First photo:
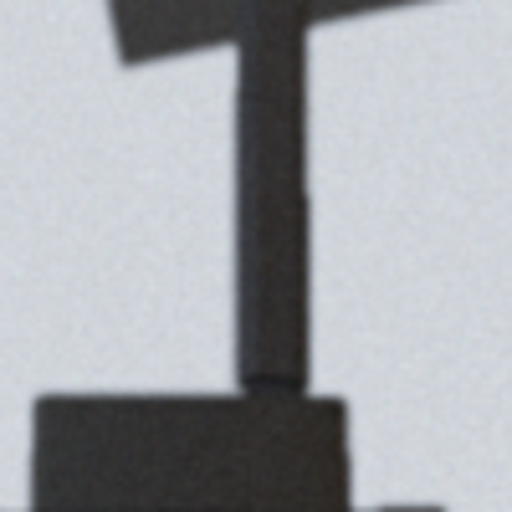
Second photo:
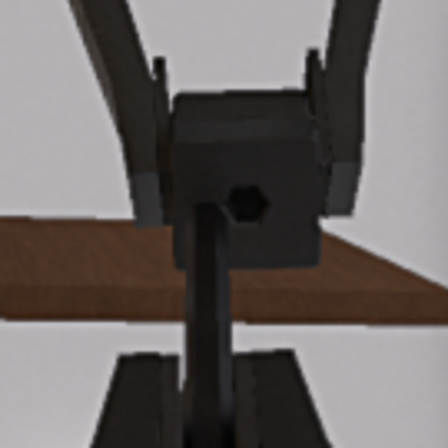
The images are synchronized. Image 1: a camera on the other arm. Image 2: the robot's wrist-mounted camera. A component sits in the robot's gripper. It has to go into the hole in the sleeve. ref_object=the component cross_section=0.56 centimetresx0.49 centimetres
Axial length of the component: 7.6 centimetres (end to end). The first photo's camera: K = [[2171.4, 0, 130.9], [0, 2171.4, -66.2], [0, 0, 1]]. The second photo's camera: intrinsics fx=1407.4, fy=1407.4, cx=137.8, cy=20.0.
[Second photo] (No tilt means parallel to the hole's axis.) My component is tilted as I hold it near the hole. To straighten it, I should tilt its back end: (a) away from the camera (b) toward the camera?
b

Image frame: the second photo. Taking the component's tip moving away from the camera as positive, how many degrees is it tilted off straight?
-2.9°

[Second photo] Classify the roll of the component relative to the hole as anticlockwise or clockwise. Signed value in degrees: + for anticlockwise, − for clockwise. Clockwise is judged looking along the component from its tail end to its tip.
+4.6

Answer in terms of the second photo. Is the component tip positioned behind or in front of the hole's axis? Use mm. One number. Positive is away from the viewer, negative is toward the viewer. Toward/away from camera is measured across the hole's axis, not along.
+0.4

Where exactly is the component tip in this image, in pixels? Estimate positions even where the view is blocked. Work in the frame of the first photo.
(273, 390)

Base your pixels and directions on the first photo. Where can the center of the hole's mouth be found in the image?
(193, 427)

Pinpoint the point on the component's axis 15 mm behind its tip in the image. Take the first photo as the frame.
(272, 189)

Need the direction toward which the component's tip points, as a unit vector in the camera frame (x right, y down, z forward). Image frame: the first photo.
[-0.03, 0.87, -0.49]

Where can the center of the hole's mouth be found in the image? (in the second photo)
(246, 205)

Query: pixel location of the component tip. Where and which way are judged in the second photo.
(206, 217)

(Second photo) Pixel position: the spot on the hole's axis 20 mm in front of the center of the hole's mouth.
(251, 265)

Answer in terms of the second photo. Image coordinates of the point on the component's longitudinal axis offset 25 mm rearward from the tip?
(207, 306)

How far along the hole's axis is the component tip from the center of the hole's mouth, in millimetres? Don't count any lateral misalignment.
2.7 mm

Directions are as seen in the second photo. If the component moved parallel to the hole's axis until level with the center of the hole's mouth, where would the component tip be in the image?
(206, 210)

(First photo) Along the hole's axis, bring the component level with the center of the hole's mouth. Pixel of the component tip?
(273, 430)
